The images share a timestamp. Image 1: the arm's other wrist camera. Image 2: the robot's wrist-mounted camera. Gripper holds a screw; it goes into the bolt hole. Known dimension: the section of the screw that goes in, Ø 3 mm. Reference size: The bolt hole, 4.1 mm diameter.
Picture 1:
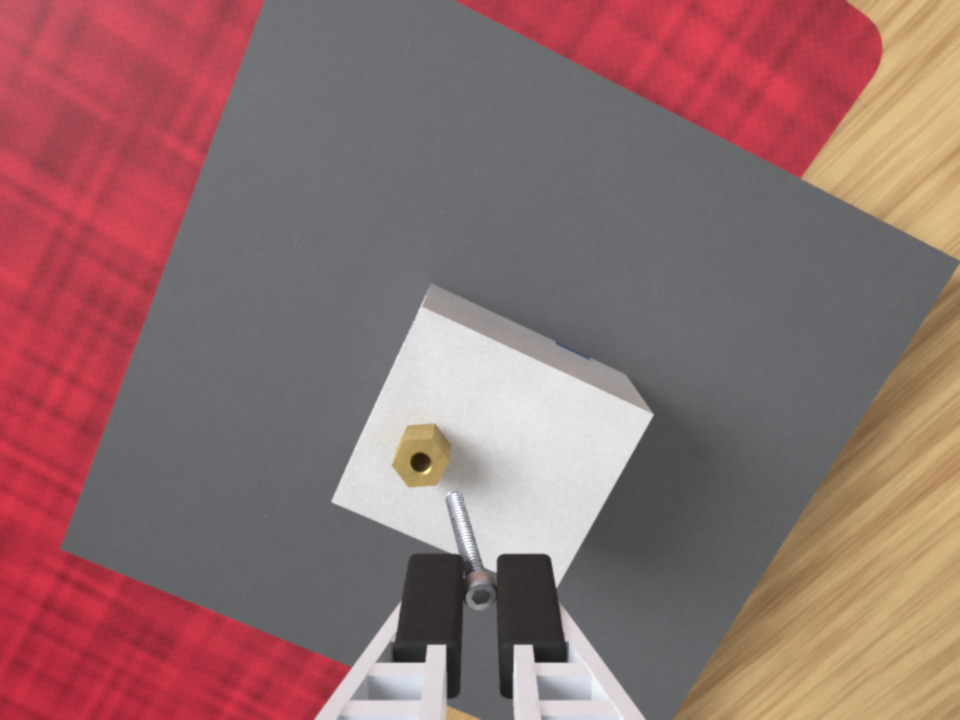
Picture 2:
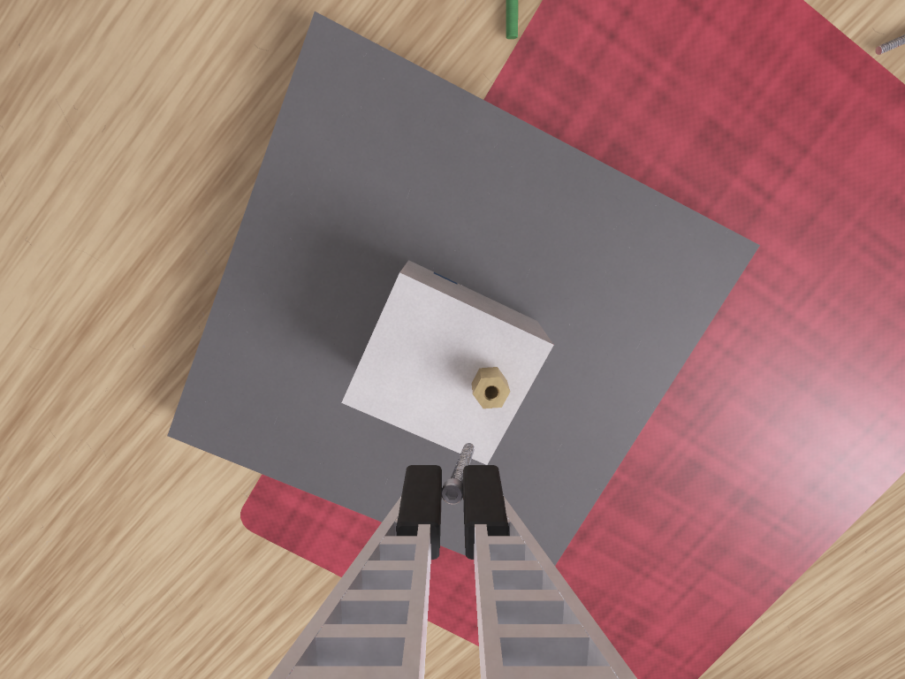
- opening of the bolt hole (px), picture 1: x=420, y=463
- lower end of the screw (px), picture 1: x=454, y=497
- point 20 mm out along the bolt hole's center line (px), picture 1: x=411, y=507
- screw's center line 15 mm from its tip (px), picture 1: x=468, y=551
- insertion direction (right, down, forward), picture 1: [0.00, -0.25, 0.97]
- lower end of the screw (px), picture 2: x=469, y=447
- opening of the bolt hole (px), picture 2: x=491, y=393
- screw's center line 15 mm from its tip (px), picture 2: x=459, y=473
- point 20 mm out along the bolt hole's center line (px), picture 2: x=497, y=422
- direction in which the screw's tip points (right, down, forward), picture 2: [0.17, -0.16, 0.97]
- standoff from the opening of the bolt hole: 25.6 mm
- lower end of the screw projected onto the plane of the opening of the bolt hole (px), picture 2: x=466, y=406
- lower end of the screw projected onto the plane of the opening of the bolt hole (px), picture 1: x=458, y=442
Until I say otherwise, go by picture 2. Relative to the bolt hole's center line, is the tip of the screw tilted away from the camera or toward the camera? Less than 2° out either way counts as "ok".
away
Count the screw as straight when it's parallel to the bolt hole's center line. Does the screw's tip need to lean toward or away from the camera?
It needs to lean toward the camera.
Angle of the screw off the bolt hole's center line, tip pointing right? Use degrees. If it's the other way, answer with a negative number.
9
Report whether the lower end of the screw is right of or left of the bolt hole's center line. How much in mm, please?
8.0 mm left
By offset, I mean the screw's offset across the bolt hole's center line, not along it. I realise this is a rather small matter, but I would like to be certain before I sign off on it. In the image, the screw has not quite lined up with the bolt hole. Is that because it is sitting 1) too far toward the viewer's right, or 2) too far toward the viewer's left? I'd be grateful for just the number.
2
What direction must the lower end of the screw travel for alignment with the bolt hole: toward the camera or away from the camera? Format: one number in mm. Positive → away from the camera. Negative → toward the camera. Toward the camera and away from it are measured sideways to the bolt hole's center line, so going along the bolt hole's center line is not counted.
-3.4
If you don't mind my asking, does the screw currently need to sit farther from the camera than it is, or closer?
closer
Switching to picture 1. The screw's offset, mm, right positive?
6.8 mm
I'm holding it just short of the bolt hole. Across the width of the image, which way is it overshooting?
To the right.
